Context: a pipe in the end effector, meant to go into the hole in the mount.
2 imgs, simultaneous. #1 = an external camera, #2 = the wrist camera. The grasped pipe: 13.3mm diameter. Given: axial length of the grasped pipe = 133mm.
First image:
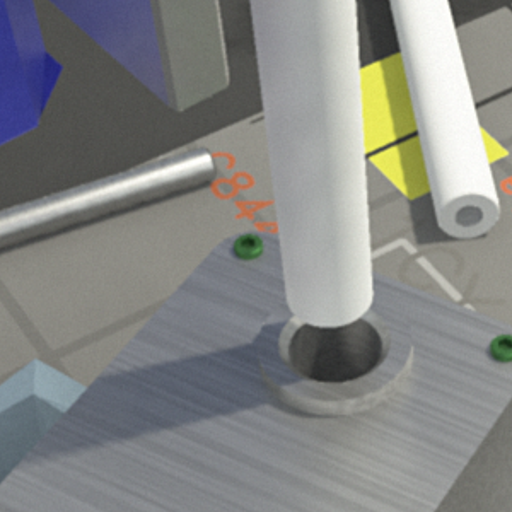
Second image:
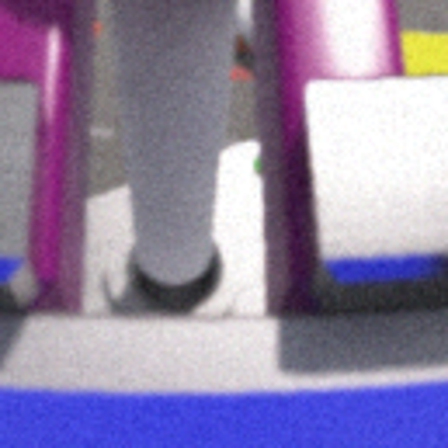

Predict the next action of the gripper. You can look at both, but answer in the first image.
It's lined up and straight, so slide it straight in.
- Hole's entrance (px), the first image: (334, 342)
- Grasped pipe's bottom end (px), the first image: (329, 295)
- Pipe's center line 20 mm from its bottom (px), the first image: (321, 200)
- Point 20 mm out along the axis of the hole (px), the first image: (325, 252)
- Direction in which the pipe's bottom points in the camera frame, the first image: [-0.02, 0.60, 0.80]
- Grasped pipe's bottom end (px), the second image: (173, 248)
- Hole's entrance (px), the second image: (175, 266)
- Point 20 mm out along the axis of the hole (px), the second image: (172, 230)
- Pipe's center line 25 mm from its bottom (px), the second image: (173, 195)
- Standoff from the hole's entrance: 10.7 mm
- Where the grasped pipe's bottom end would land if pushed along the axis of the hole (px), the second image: (175, 266)
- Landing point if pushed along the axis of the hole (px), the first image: (334, 342)
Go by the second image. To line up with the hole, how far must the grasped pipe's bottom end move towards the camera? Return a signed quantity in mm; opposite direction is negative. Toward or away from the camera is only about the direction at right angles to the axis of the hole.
0.0
